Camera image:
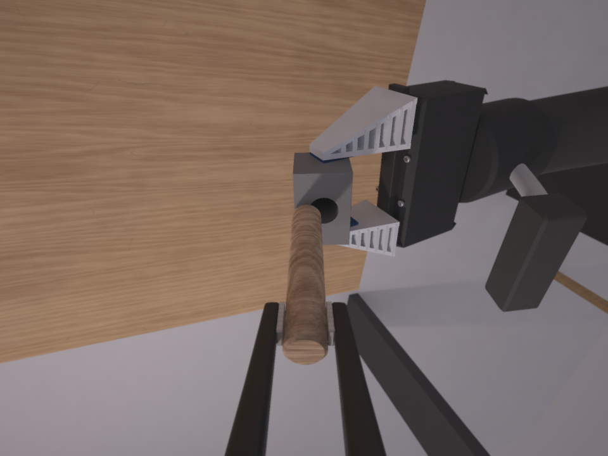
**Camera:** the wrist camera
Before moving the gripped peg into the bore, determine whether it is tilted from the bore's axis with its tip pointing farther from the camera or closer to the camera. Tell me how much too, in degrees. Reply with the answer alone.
closer, 1 deg
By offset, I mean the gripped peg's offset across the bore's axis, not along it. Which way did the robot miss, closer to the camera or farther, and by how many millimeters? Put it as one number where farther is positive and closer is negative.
+1.9 mm
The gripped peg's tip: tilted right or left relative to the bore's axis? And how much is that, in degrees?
0 deg
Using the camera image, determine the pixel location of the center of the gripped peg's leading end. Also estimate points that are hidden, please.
(306, 216)
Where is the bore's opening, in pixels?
(323, 211)
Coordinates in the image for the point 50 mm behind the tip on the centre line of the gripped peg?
(306, 269)
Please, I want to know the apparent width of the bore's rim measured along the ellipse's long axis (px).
30 px
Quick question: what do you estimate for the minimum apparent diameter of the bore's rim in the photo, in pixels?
26 px
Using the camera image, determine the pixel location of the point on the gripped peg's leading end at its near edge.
(306, 205)
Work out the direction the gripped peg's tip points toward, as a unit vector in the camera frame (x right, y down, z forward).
[0.01, -0.56, 0.83]
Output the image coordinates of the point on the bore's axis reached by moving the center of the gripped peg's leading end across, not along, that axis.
(323, 212)
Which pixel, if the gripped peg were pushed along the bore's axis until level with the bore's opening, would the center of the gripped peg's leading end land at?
(306, 214)
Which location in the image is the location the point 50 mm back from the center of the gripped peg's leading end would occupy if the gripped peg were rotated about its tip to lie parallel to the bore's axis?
(306, 267)
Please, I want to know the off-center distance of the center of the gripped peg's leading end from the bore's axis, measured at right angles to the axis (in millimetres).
10.6 mm
